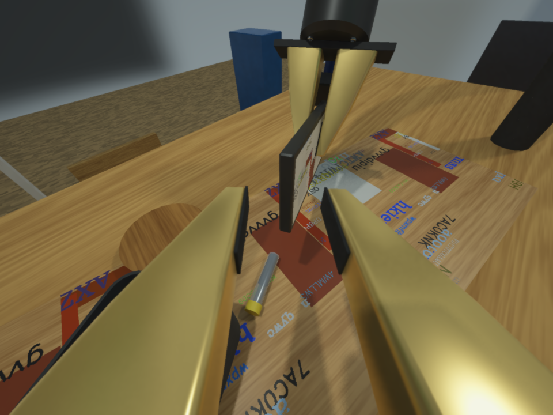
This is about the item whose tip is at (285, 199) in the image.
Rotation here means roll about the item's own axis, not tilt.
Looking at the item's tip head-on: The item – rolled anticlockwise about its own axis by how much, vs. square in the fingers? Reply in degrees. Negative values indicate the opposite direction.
2
